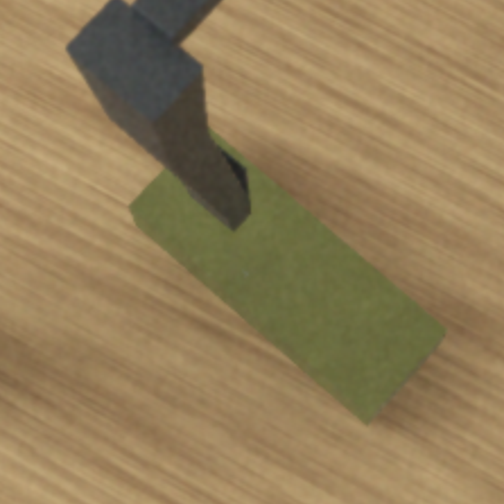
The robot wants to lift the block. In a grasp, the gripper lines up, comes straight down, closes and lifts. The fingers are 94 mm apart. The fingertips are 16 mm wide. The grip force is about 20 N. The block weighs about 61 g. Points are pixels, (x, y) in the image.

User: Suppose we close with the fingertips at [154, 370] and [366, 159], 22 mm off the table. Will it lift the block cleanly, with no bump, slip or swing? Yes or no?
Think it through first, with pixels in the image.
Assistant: Way in: clear.
Between the pads: nothing. They close 3 mm short of it.
Answer: No
